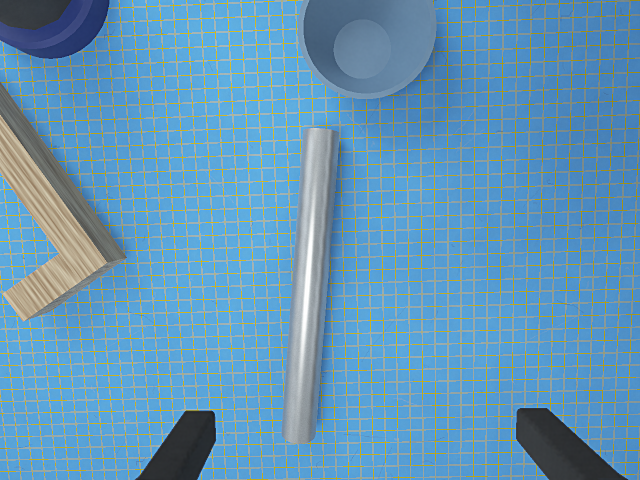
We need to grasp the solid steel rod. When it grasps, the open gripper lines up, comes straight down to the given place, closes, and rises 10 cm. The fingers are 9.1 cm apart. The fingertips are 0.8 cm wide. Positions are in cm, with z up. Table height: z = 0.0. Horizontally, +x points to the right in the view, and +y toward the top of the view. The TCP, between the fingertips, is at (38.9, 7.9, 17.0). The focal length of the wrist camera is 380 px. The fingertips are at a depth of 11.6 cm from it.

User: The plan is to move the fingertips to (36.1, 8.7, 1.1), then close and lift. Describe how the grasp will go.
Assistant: It's held firmly, and lifts cleanly.

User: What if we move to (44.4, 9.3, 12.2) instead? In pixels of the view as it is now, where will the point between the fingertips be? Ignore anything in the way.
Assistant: (482, 331)

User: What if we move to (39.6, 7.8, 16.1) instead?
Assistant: (381, 413)
